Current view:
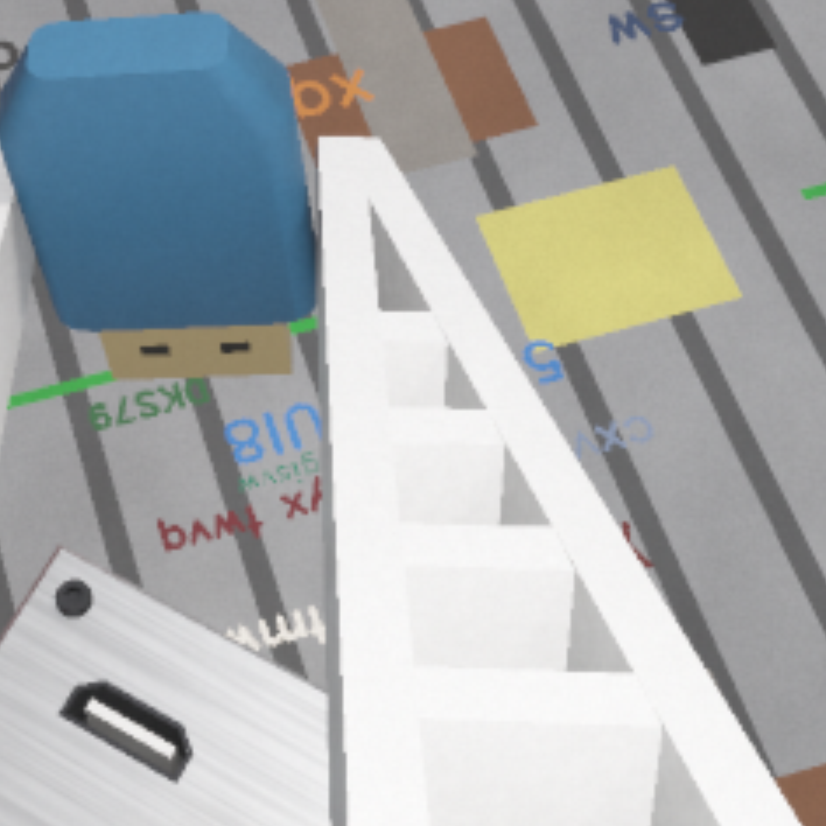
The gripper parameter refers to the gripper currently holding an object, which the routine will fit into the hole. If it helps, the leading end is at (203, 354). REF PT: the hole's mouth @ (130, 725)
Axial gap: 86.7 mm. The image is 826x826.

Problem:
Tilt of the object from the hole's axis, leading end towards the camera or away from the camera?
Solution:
towards
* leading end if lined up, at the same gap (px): (74, 366)
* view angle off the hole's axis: 18 degrees
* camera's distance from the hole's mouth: 23.9 cm
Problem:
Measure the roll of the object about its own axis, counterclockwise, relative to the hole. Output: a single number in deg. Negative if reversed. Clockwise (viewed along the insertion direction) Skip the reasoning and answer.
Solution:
28
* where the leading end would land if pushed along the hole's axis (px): (219, 717)
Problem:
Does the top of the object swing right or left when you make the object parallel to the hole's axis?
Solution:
right
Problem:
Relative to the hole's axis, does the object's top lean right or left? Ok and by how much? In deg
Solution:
6 degrees left
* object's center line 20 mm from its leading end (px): (165, 201)
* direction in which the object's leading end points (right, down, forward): [0.17, 0.64, 0.75]
